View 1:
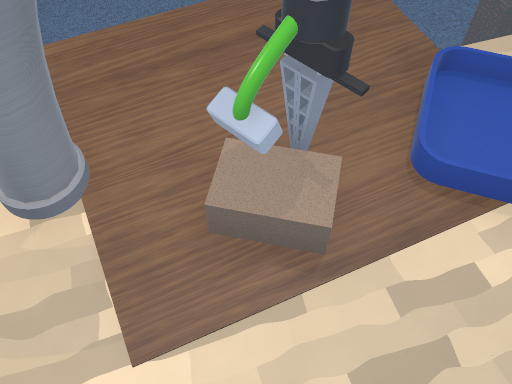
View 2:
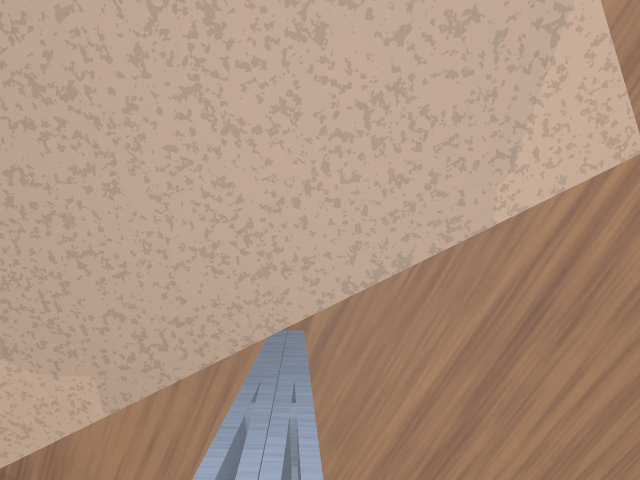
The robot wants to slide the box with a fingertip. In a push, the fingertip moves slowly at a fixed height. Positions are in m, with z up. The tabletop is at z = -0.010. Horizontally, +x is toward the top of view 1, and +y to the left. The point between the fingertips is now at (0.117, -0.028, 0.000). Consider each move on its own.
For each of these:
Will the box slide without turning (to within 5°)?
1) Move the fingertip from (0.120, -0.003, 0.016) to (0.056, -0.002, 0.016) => Yes.
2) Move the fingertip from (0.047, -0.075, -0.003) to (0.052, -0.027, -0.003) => Yes.
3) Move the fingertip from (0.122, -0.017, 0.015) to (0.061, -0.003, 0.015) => Yes.
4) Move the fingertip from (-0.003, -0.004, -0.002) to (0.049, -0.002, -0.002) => Yes.
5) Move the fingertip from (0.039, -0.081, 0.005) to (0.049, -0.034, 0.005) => Yes.
